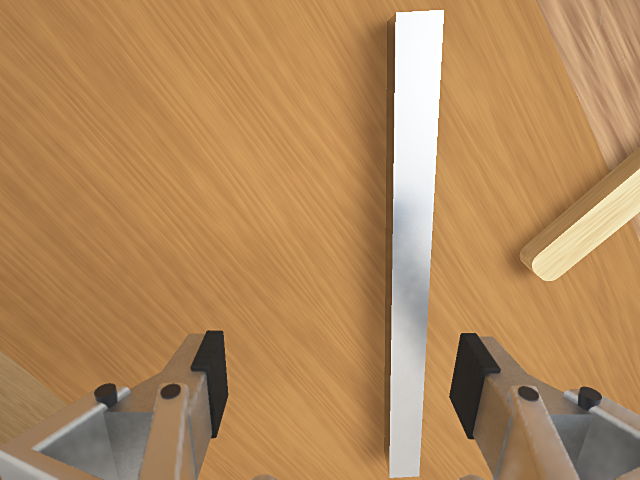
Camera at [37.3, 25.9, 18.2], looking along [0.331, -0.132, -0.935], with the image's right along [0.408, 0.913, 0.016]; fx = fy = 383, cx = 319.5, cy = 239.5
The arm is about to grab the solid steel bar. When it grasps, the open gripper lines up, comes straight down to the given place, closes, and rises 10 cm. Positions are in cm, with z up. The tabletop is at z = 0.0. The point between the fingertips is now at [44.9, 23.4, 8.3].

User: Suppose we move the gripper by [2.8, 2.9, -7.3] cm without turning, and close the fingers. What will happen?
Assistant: It's held firmly, and lifts cleanly.

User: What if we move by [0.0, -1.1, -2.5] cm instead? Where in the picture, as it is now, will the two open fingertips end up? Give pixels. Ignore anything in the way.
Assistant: [213, 331] and [403, 333]

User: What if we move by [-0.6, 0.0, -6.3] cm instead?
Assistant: [248, 264] and [404, 266]
